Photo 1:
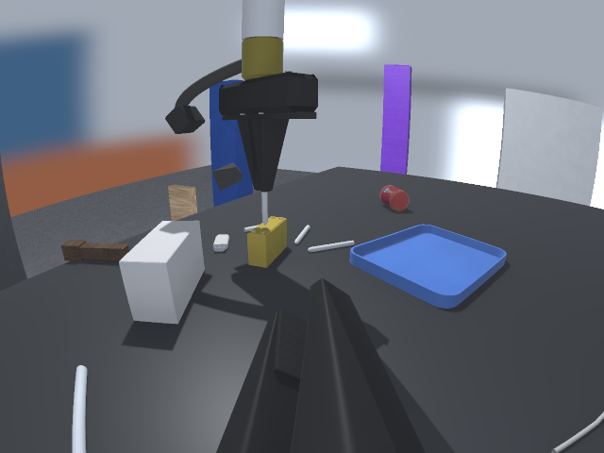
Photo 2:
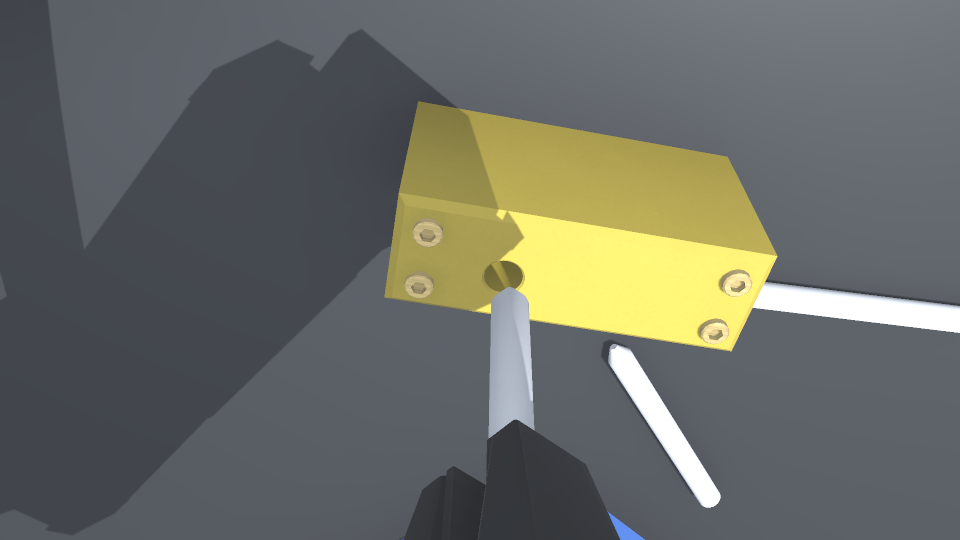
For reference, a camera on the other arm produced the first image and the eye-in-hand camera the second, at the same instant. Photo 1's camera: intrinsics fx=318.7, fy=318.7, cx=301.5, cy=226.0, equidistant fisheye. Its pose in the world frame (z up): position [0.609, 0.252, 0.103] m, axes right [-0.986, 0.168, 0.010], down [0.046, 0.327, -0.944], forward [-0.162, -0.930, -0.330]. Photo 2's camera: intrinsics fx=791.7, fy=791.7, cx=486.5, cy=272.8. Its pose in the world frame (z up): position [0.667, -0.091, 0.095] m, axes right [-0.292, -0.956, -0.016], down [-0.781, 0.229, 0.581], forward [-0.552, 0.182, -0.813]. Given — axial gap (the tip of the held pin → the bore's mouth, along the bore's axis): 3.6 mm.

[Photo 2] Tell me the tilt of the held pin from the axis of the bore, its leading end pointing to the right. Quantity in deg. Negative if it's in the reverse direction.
0
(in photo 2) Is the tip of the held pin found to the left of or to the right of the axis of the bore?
Right
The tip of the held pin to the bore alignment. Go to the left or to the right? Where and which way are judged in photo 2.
Left
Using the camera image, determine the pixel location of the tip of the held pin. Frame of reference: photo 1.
(265, 225)
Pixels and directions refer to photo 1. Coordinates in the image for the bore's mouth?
(265, 228)
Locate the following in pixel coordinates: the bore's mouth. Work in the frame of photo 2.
(503, 277)
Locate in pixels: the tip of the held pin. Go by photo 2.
(509, 291)
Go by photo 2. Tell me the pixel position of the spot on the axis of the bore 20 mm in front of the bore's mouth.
(503, 358)
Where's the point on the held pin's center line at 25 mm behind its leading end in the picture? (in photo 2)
(511, 401)
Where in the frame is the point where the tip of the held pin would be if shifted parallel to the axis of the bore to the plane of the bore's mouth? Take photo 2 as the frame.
(509, 278)
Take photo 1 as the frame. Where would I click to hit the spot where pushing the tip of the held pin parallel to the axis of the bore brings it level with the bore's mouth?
(265, 228)
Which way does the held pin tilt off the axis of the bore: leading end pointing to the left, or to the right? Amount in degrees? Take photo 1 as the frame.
0°
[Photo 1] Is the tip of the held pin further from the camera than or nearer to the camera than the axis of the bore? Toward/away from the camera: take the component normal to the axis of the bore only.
Further
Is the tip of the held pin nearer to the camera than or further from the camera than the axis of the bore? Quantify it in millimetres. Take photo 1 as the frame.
Further, 1.0 mm
